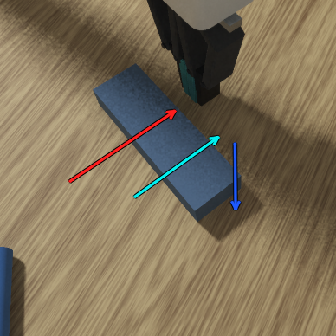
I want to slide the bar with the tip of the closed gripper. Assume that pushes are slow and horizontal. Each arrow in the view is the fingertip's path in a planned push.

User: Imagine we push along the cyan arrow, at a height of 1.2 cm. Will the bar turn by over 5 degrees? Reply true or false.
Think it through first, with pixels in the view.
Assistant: The push goes from [134, 196] to [217, 137].
In the view, it goes mostly right.
The center of mass is at [164, 137].
The push's line passes below the center of mass.
Pushing right, below the center of mass, turns it counterclockwise.
Answer: true
